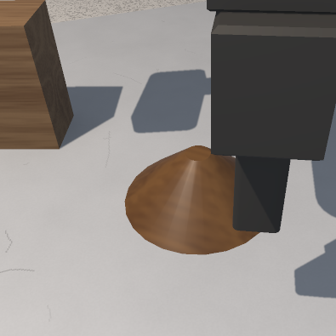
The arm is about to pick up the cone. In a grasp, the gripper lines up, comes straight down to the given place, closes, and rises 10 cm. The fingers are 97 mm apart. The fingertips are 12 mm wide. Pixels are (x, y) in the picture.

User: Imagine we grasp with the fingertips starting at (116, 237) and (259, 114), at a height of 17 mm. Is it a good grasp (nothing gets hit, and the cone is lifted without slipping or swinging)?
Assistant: No.
